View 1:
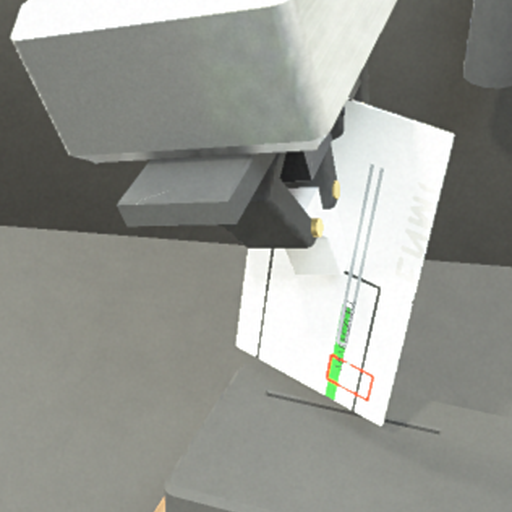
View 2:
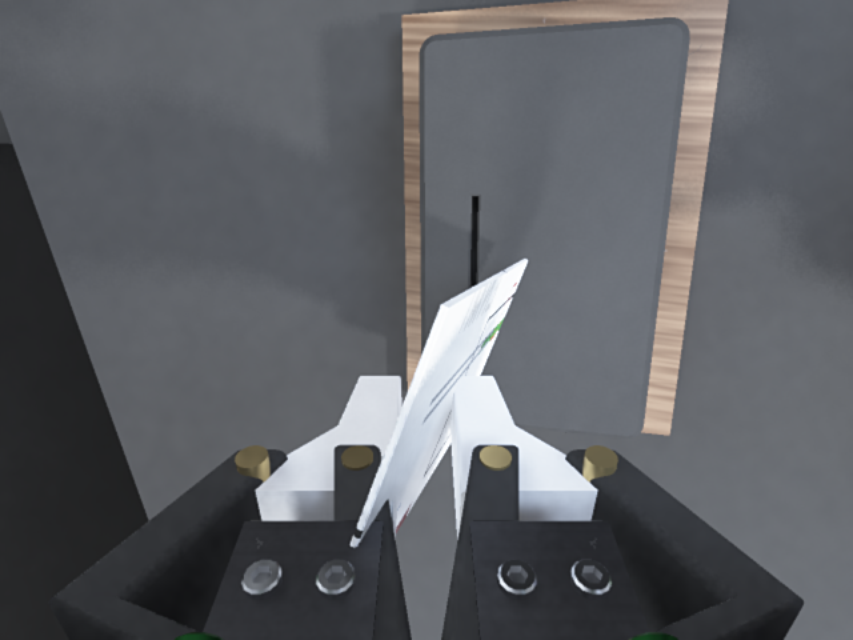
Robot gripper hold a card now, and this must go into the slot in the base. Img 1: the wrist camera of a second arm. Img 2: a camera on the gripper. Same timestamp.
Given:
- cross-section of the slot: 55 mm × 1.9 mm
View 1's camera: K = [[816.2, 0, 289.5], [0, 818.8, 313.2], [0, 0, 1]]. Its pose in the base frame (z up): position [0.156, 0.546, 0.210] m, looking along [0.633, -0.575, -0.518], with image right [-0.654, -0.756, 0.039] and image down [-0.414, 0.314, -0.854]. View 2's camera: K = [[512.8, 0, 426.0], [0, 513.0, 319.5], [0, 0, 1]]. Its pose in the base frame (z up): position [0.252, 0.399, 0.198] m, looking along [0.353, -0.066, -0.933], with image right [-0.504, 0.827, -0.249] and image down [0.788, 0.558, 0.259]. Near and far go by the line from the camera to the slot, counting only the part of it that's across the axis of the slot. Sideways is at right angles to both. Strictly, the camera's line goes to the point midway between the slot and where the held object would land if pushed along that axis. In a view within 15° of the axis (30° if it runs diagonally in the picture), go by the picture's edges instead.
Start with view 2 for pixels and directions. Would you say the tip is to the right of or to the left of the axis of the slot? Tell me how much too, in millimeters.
Right, 11.8 mm
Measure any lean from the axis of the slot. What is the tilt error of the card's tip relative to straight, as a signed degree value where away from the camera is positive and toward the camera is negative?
+4°
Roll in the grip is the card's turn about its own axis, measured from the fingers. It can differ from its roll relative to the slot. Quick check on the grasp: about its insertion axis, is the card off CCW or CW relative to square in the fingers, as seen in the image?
CW
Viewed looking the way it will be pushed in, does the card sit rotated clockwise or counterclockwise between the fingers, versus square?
clockwise
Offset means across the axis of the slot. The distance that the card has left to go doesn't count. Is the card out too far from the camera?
Yes
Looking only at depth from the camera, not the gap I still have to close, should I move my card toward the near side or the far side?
Toward the near side.
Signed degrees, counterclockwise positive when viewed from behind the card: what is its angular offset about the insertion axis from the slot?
-19
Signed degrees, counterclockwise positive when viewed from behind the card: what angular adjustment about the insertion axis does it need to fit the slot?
+19
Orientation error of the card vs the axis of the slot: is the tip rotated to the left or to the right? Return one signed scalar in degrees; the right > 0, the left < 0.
4
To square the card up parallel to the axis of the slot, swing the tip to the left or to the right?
Left
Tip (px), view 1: (305, 383)
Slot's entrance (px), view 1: (351, 411)
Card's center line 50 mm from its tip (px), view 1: (332, 233)
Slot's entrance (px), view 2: (472, 293)
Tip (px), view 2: (488, 351)
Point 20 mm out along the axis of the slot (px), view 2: (459, 310)
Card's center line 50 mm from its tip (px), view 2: (441, 414)
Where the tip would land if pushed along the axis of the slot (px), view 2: (493, 339)
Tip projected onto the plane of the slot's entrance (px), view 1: (303, 414)
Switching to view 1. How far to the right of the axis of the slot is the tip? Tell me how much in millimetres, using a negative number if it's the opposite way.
-14.5
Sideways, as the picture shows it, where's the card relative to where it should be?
Too far left
